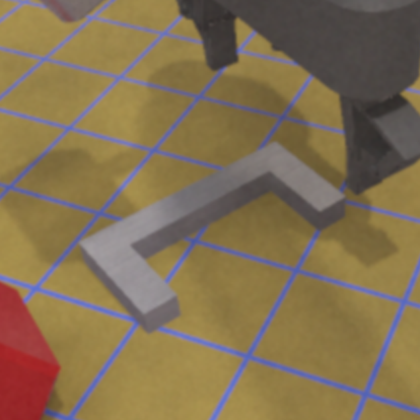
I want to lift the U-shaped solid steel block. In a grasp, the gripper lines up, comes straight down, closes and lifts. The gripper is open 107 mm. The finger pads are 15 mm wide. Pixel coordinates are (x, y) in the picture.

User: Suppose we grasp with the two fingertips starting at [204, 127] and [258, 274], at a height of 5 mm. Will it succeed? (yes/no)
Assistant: yes
